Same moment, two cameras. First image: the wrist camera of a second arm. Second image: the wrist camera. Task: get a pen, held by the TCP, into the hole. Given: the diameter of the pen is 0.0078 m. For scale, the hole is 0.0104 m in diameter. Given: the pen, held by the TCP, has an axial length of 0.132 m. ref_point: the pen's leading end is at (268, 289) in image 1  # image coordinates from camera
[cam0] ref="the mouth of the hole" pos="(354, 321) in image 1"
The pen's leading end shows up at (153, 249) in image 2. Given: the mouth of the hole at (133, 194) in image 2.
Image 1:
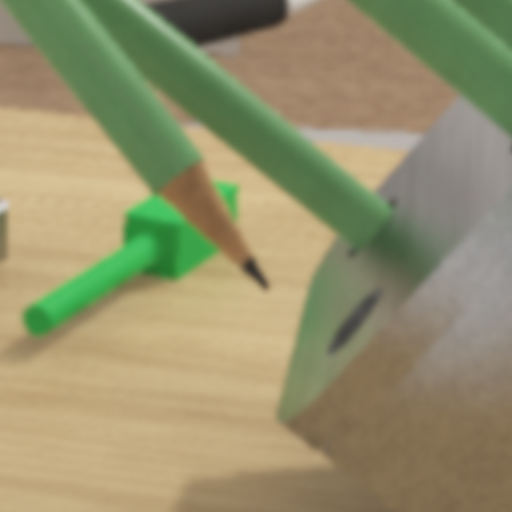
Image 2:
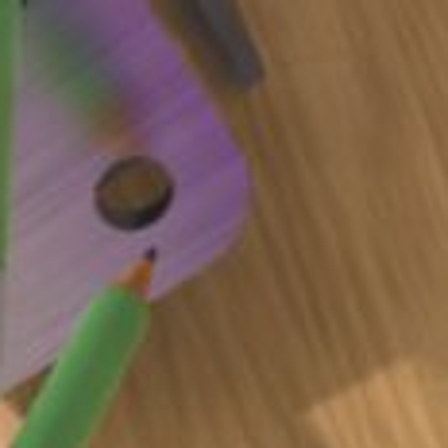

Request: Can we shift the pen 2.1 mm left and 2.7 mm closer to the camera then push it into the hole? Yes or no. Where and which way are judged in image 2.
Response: No. Tilt the pen's rear end 16.0° right, pivoting on its leading end. Then make that move, and push it straight in.
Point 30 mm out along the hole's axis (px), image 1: (160, 166)
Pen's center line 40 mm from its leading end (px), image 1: (61, 28)
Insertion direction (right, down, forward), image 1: [0.76, 0.62, 0.19]
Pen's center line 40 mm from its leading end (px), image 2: (65, 414)
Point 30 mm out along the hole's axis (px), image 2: (139, 309)
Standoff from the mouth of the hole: 10.6 mm
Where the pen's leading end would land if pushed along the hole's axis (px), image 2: (151, 211)
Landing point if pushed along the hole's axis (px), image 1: (335, 343)
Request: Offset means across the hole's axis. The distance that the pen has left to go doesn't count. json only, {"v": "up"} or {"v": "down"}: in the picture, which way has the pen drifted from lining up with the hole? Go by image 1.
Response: {"v": "down"}
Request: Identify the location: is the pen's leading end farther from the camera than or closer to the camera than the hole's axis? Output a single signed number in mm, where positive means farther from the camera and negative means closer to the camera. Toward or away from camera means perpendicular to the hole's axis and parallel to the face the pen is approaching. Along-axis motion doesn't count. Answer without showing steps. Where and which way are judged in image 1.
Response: +0.6
